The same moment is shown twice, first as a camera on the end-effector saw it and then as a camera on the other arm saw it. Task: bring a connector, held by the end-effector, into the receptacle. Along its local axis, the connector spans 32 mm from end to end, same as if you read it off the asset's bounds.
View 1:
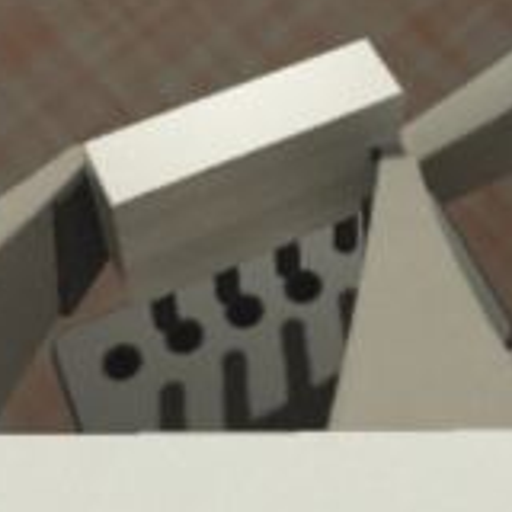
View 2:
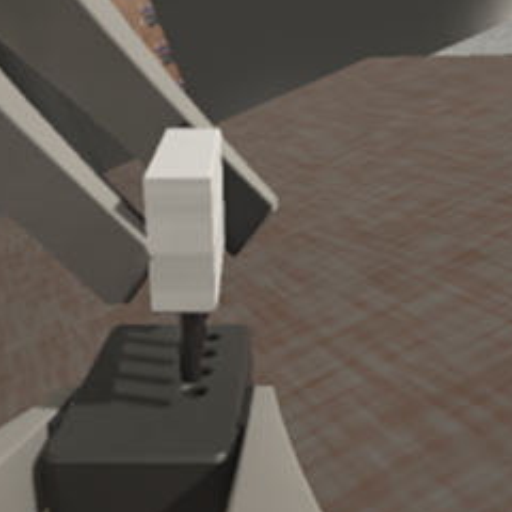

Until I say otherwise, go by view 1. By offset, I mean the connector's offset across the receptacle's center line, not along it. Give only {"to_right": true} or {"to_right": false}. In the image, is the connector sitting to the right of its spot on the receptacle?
{"to_right": true}
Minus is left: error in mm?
6 mm
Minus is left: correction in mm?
-6 mm
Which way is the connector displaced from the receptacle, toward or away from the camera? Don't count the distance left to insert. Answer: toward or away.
away
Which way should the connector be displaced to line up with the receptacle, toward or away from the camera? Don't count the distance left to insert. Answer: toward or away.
toward
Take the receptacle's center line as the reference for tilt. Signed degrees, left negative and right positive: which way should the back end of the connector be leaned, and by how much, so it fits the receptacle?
-3°
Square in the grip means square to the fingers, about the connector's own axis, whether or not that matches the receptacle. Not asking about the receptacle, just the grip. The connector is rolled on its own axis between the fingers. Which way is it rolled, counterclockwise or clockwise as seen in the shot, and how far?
Counterclockwise, 29°
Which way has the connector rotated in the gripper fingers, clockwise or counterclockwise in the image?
Counterclockwise
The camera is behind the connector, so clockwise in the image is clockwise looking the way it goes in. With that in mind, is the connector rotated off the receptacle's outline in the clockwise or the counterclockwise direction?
It's rotated off in the counterclockwise direction.
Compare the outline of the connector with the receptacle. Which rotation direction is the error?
Counterclockwise
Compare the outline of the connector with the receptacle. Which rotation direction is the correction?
Clockwise
